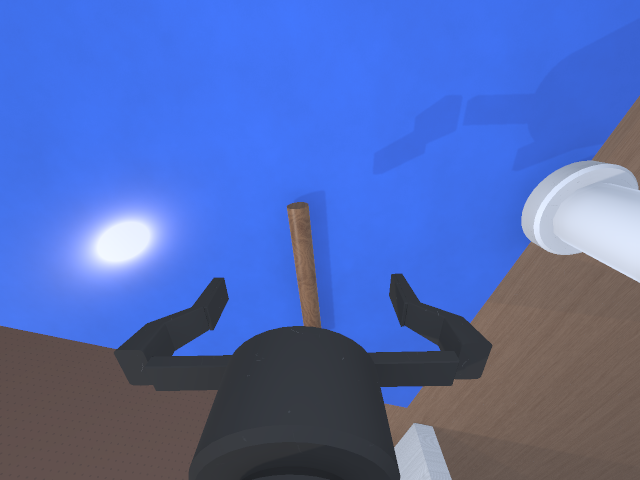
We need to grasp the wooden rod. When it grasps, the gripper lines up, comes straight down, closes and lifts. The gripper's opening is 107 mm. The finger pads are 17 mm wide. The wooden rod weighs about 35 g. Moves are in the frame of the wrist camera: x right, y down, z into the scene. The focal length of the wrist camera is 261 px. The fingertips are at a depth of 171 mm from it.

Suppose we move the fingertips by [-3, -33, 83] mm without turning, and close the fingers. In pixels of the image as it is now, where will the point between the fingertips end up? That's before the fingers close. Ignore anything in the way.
[309, 237]

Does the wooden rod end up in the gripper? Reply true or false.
false
